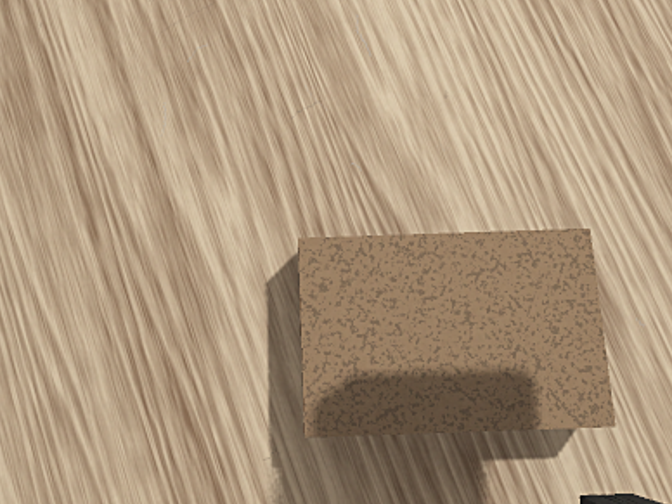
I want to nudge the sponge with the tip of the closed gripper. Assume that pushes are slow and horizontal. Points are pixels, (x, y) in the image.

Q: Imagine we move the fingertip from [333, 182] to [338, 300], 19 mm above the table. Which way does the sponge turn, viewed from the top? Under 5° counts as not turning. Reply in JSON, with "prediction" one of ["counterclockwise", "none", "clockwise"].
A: {"prediction": "counterclockwise"}

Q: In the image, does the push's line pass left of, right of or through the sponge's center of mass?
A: Left of it

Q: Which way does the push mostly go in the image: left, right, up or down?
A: down
